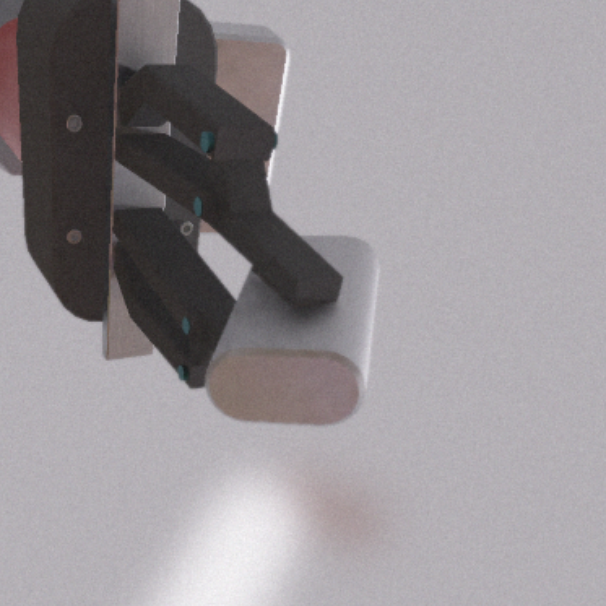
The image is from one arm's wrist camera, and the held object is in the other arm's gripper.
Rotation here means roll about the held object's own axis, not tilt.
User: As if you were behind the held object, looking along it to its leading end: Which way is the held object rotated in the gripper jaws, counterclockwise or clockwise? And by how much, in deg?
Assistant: clockwise, 10°
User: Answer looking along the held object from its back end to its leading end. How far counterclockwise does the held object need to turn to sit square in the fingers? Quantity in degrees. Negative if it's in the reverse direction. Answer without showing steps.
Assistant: 10
